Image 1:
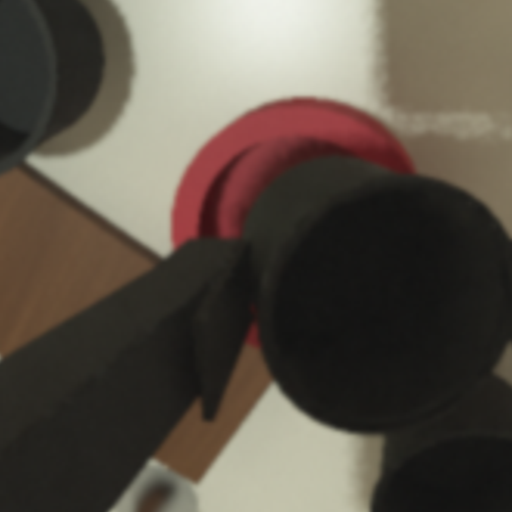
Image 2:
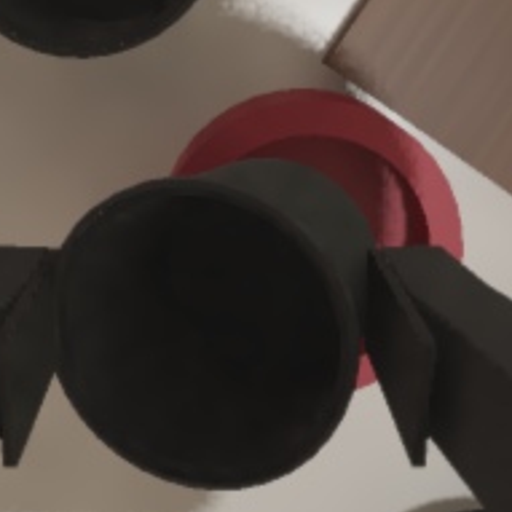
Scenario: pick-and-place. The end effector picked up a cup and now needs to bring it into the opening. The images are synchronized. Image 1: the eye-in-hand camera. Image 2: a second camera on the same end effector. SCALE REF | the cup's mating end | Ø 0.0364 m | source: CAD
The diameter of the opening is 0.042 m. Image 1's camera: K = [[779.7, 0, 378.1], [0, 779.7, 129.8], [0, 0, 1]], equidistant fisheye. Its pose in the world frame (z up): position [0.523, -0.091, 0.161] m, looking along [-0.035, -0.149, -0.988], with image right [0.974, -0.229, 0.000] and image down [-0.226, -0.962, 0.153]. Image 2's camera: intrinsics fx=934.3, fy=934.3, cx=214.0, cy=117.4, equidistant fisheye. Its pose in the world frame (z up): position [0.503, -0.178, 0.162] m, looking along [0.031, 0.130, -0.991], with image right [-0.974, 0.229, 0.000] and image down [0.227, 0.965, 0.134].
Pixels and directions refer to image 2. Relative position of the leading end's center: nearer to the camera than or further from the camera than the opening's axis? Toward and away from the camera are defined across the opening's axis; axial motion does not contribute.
Nearer
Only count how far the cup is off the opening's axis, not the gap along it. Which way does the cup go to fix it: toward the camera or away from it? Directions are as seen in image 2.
Away from the camera, 2.1 mm.
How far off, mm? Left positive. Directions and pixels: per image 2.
7.1 mm
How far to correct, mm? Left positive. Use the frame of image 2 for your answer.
-7.1 mm
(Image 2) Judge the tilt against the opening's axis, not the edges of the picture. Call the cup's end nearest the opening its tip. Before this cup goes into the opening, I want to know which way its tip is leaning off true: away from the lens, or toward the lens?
Away from the lens
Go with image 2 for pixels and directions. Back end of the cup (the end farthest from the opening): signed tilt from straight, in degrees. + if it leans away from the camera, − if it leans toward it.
-6°
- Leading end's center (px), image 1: (332, 247)
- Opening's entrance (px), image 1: (298, 237)
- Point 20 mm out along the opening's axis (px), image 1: (287, 269)
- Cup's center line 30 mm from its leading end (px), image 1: (385, 301)
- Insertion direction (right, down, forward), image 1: [0.00, -0.15, 0.99]
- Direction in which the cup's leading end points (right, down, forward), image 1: [-0.33, -0.15, 0.93]
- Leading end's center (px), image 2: (269, 267)
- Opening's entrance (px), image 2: (310, 256)
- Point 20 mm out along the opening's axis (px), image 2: (323, 293)
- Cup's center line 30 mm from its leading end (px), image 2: (206, 329)
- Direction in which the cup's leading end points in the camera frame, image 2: [0.33, -0.13, 0.93]
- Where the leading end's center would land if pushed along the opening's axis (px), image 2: (267, 256)
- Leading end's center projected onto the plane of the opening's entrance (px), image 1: (334, 238)
